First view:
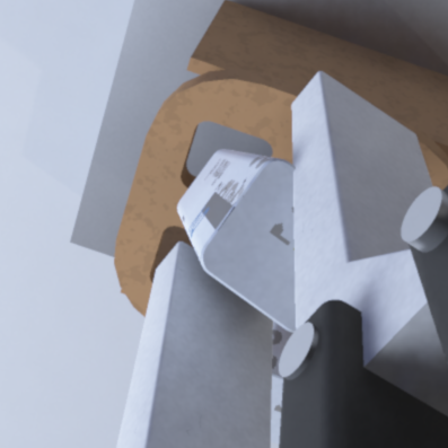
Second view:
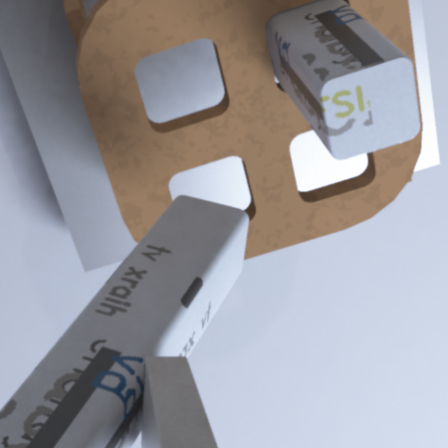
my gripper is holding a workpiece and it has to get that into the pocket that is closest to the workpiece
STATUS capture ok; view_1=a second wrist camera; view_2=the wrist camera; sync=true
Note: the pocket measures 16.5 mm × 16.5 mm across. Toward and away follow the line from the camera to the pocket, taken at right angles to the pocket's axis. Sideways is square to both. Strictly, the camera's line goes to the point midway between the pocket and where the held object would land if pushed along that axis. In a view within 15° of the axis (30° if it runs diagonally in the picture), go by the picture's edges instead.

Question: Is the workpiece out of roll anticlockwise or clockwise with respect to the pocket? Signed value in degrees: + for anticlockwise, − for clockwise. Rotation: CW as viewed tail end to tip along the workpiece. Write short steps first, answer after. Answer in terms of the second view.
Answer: Across its tip, its midline runs from (172, 225) to (245, 244)
Matched to the pocket, that would run from (173, 236) to (245, 232)
So it's rolled about 19° clockwise
Answer: -19

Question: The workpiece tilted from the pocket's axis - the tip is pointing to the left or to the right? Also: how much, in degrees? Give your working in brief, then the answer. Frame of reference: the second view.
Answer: Tip at (208, 234)
50 mm back along its center line: (96, 390)
If it were straight, that would be at (270, 400)
The difference has a component of 158.8 px to the left
At about 6.67 px/mm, that's 158.8 / 6.67 = 23.8 mm
Its tail end leans asin(23.8 / 50) = 28° that way, so its tip points to the right
Answer: right, 28 degrees

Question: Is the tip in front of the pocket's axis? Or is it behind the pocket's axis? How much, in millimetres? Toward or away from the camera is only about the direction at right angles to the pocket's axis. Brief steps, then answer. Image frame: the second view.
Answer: The second view: tip at (208, 234), pocket at (213, 198)
The first view: tip at (229, 201), pocket at (226, 164)
Let g be the gap along the axis, d the offset away from the second view's camera, and s the offset to the right in the second view
s ≈ -3.5 mm
In the second view it looks 6.1 mm out along the axis: 0.49 g + 0.87 d + 0.02 s = 6.1
In the first view it looks 3.1 mm across the axis (right is positive): -0.99 d + 0.14 s = 3.1
Solving: g = 19.0 mm, d = -3.6 mm
Answer: in front, 3.6 mm

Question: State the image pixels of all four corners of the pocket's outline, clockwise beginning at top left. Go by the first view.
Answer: (198, 117), (276, 143), (253, 210), (177, 185)

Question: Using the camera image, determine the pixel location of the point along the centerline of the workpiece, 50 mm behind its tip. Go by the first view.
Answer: (260, 224)

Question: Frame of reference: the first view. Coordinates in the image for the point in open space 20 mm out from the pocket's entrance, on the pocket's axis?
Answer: (206, 214)

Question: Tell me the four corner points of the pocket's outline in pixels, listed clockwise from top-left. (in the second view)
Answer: (165, 177), (242, 152), (258, 219), (185, 241)

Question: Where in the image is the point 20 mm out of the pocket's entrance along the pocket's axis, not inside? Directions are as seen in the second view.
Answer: (232, 245)

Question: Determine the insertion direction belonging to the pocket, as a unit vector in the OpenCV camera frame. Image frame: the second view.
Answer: [-0.06, -0.54, 0.84]

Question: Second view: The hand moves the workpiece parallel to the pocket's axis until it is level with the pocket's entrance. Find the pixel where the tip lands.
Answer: (192, 190)

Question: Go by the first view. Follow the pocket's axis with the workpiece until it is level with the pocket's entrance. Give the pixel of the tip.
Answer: (246, 154)

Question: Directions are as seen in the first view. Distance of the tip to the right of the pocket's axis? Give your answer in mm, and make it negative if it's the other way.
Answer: 3.2

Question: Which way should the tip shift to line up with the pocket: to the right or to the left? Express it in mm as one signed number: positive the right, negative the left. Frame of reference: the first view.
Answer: -3.2
